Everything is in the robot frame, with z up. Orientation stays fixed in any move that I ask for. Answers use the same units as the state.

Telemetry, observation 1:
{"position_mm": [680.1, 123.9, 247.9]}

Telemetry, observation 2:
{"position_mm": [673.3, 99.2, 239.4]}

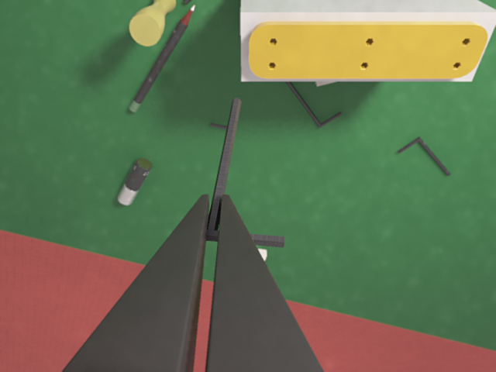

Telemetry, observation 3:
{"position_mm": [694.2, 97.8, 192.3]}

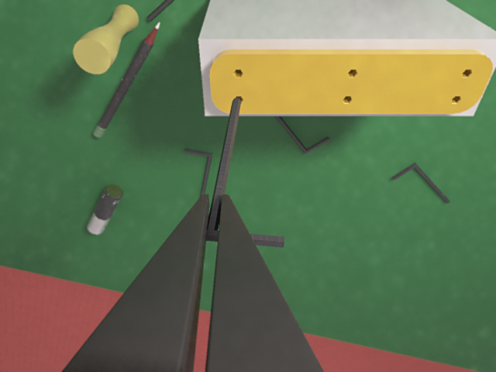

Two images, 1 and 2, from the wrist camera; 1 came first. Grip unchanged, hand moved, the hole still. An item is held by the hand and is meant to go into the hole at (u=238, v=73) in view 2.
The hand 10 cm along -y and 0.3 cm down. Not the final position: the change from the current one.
[0.0, -100.0, -3.0]
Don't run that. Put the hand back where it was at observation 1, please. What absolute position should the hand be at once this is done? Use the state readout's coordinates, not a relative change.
[680.1, 123.9, 247.9]
